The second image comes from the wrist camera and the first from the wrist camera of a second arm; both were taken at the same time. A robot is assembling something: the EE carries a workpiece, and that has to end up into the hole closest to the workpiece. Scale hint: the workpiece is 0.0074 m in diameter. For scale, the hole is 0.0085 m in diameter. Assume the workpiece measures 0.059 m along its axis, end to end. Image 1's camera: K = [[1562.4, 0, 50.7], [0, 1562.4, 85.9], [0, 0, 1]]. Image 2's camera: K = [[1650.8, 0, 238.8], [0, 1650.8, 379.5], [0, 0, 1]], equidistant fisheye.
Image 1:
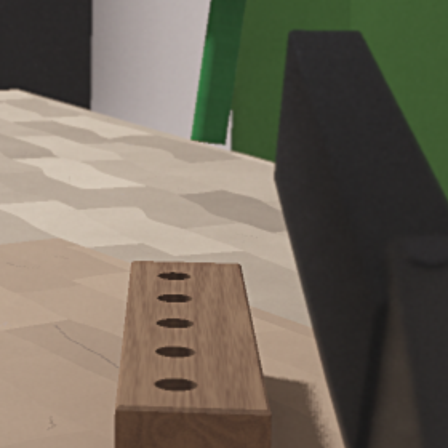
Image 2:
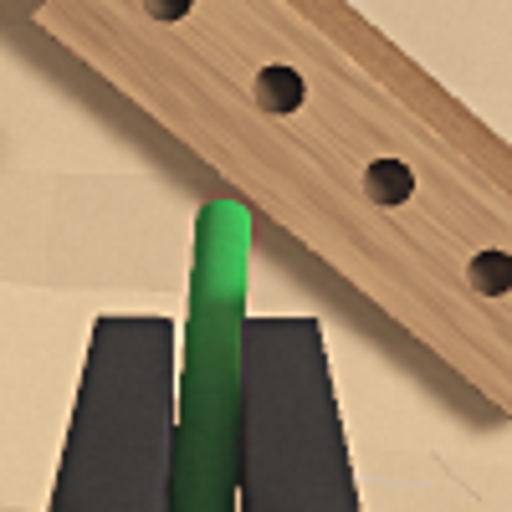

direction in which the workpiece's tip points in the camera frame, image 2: [0.04, -0.65, 0.76]
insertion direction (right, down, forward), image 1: [-0.01, 0.99, 0.11]
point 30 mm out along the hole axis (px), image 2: (260, 153)
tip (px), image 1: (208, 142)
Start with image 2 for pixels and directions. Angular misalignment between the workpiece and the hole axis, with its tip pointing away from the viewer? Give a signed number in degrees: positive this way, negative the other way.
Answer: -11
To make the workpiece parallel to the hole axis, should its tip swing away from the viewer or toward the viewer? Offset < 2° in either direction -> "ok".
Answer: away
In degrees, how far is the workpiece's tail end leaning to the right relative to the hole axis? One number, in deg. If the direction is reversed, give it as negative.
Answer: 7
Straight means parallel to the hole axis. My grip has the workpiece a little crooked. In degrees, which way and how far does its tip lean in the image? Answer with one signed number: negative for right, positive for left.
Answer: 7°
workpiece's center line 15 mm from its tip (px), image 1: (218, 71)
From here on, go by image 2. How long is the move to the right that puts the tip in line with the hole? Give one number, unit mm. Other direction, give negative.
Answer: 2.2
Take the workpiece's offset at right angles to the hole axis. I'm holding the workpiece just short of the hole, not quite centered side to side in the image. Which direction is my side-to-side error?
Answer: Leftward.
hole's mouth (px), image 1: (175, 351)
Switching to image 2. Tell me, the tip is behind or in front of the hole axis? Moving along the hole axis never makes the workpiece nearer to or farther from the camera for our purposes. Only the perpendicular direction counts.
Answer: behind
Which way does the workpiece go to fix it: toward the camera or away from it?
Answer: Toward the camera, 5.5 mm.
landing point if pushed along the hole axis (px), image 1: (203, 352)
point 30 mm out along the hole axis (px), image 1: (178, 211)
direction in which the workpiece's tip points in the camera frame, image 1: [-0.15, 0.99, -0.08]
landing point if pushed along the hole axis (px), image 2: (256, 117)
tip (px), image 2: (223, 222)
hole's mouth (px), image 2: (278, 90)
